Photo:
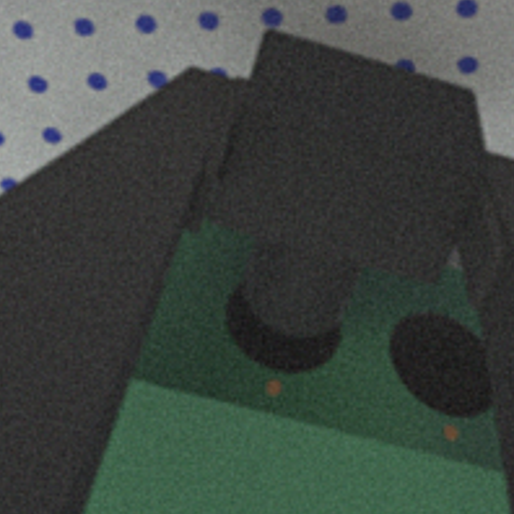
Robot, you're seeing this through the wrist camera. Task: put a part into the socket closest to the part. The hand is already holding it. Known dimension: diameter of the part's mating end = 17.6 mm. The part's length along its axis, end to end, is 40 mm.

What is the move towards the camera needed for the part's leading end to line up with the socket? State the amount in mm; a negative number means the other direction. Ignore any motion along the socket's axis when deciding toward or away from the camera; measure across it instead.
2

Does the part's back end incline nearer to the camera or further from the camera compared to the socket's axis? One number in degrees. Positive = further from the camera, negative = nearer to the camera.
0

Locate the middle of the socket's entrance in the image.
(284, 319)

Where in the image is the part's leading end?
(294, 292)

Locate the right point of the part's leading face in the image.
(341, 312)

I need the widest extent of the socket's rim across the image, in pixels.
117

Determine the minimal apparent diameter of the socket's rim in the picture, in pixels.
94

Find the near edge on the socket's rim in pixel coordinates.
(266, 366)

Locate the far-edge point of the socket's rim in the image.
(299, 277)

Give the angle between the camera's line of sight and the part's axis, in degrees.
44

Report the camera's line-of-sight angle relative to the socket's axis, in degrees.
43

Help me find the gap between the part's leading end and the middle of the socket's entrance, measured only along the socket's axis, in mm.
4

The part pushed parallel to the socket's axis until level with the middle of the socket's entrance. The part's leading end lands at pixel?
(287, 308)

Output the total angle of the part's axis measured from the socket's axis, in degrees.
0
